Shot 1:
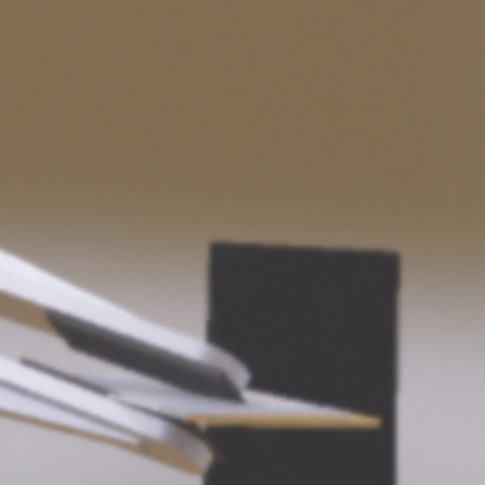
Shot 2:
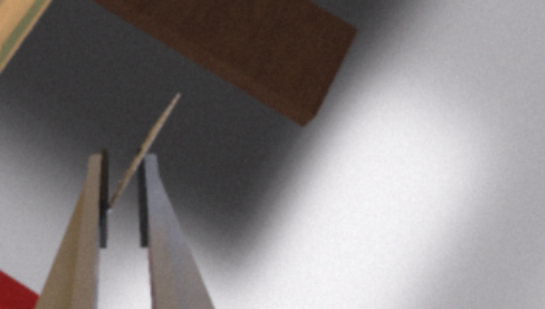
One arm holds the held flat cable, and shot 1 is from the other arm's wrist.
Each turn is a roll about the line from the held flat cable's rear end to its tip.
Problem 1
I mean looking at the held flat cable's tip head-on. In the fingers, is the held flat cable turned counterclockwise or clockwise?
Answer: counterclockwise
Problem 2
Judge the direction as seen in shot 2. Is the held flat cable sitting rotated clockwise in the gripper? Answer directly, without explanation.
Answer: yes
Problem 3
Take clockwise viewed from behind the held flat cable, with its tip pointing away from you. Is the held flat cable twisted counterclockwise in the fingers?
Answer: no
